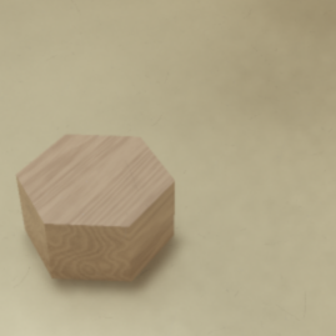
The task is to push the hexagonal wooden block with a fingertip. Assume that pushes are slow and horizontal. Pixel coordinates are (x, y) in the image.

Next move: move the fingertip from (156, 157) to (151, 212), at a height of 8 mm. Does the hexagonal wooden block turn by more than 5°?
Yes
